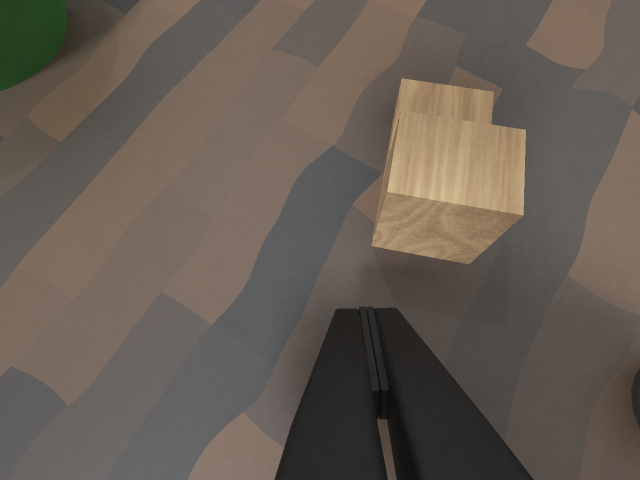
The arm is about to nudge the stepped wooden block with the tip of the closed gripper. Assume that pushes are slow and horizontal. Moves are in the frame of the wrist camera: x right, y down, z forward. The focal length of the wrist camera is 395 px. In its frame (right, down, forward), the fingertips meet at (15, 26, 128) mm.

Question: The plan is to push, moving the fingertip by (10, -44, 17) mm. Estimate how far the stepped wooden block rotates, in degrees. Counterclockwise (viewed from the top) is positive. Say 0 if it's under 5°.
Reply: -9

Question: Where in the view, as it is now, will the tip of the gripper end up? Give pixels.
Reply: (388, 189)

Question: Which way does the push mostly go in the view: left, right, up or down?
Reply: up

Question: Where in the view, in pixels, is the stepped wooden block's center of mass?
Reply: (438, 174)

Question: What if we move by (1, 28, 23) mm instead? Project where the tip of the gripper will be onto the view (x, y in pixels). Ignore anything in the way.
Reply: (360, 380)

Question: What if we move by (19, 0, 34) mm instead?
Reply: (403, 302)

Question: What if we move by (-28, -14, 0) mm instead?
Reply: (280, 275)

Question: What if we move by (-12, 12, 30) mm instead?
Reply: (326, 334)

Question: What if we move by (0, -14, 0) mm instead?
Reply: (365, 277)

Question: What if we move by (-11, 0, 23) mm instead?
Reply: (329, 307)
